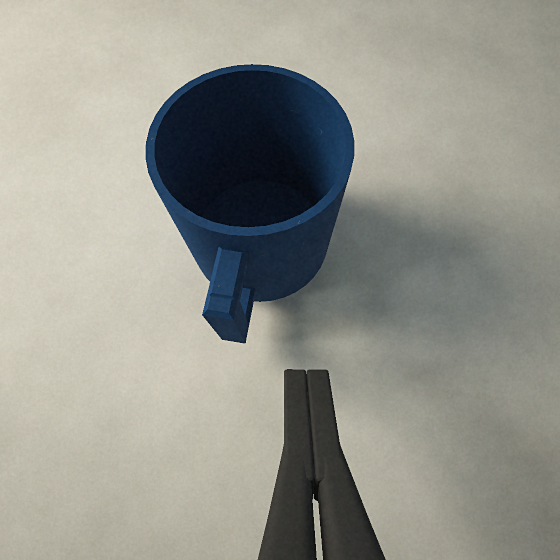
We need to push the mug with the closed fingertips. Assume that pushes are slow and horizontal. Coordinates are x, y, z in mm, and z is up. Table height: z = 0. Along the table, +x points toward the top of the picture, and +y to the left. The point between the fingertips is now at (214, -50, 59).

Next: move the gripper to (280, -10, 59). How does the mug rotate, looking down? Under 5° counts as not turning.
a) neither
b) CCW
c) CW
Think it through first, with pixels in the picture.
The push goes from (305, 379) to (210, 225).
In the picture, it goes mostly up.
The center of mass is at (255, 216). Projected to the push's height, it's at (252, 191).
The push's line passes left of the center of mass.
Pushing up, left of the center of mass, turns it clockwise.
Answer: c
